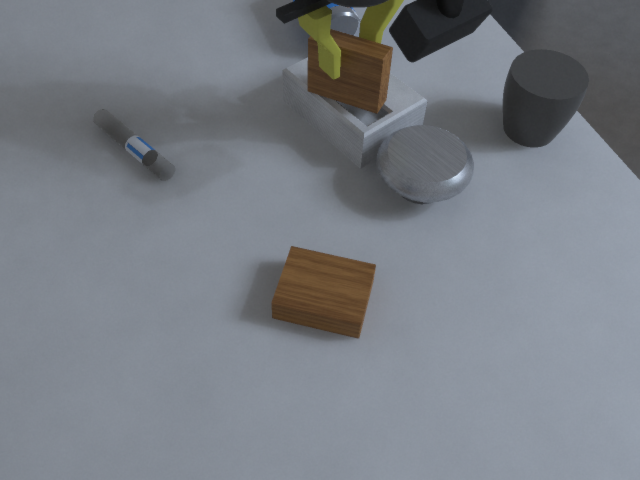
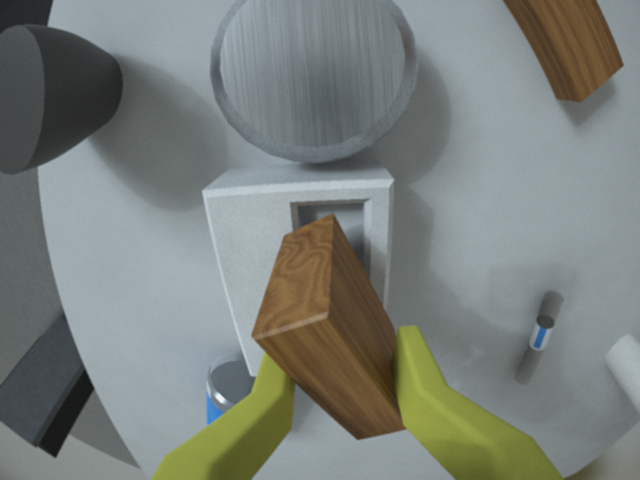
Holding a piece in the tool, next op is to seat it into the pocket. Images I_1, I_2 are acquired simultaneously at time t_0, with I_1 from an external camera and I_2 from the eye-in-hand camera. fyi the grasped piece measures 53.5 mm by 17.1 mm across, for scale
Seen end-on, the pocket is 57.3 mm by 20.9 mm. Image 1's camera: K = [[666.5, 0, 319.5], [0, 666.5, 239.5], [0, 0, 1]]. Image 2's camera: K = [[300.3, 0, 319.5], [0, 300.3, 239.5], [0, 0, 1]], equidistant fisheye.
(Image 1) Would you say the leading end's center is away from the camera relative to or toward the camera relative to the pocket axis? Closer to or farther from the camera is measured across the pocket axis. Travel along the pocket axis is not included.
toward
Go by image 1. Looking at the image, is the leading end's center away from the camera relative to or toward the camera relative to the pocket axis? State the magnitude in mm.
toward, 2.6 mm
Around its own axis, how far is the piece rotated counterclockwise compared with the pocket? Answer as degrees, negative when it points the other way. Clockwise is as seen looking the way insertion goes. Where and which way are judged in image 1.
+24
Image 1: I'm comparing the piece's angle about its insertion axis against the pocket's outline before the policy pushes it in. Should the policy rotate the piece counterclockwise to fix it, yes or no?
No.
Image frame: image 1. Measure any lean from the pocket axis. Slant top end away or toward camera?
toward
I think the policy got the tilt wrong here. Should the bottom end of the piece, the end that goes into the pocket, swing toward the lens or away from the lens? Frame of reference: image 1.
away
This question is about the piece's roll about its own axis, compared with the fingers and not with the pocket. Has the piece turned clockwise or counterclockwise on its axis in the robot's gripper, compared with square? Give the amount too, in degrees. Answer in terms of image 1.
counterclockwise, 28°
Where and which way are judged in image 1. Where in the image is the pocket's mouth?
(350, 95)
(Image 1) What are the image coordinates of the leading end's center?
(346, 96)
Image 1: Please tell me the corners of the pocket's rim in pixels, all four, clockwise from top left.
(313, 80), (336, 69), (389, 111), (367, 124)
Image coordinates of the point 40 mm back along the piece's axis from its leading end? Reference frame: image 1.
(350, 47)
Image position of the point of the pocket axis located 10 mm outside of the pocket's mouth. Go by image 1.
(351, 84)
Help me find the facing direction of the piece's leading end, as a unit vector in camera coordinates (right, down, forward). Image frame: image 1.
[-0.03, 0.65, 0.76]
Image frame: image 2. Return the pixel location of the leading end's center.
(345, 286)
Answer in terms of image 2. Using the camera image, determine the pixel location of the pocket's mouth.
(334, 284)
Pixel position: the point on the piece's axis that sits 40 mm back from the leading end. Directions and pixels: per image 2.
(346, 384)
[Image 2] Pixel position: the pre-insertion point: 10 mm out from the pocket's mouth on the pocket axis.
(334, 302)
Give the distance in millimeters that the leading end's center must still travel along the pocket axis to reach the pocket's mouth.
1.2 mm
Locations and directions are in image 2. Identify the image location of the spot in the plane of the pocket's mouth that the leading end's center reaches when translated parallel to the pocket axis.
(345, 284)
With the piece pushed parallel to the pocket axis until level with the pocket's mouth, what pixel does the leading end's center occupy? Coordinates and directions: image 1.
(346, 97)
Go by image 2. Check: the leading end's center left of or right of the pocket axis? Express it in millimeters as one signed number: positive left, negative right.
-3.9
